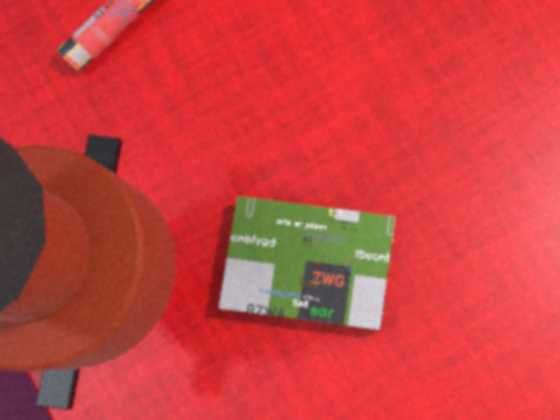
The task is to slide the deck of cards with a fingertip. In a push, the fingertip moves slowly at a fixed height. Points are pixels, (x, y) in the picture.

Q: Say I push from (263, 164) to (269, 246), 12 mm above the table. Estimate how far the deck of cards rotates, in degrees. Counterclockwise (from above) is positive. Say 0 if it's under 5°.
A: 24
